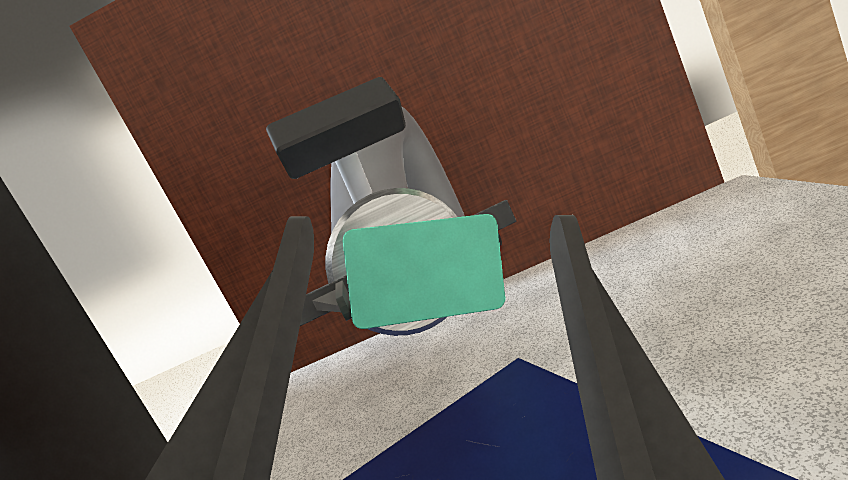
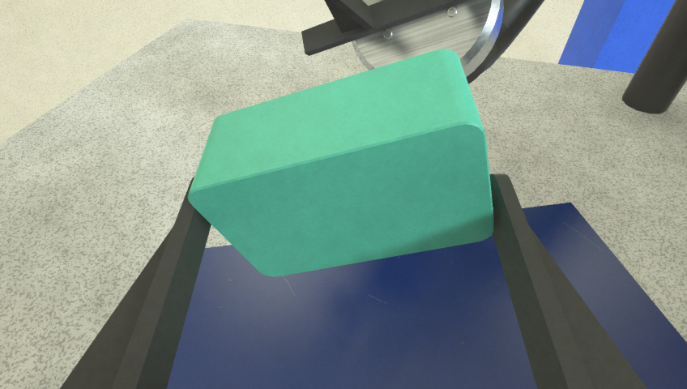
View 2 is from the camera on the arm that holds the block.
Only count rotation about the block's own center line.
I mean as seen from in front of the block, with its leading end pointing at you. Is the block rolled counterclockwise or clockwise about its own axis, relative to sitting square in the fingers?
Clockwise
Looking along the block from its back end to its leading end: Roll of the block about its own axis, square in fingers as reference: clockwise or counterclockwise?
Counterclockwise
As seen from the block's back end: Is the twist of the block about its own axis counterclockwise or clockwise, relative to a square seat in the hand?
Counterclockwise
